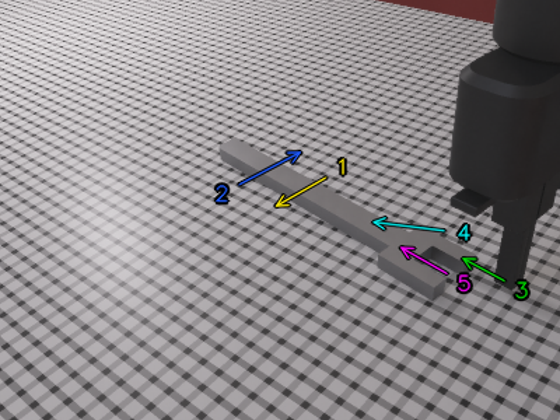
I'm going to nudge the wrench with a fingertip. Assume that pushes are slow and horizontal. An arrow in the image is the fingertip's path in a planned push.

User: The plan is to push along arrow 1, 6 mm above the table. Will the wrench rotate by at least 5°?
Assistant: Yes.

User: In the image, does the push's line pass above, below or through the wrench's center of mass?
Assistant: Above it

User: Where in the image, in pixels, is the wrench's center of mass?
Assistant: (333, 208)

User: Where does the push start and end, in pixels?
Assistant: From (325, 177) to (276, 205)
